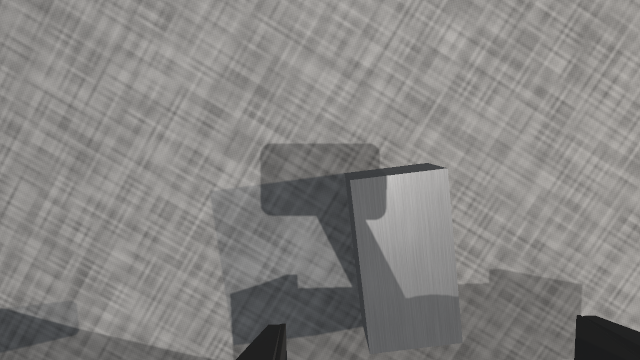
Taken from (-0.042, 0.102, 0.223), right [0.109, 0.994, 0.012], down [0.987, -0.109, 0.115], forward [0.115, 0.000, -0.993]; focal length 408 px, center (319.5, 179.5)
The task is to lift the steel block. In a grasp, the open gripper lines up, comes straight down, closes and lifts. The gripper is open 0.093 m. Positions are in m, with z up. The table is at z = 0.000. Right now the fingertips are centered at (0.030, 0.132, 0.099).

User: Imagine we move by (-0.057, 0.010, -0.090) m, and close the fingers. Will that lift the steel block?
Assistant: No.

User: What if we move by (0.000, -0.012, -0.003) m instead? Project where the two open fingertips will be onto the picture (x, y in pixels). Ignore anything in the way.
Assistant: (250, 347) and (531, 339)
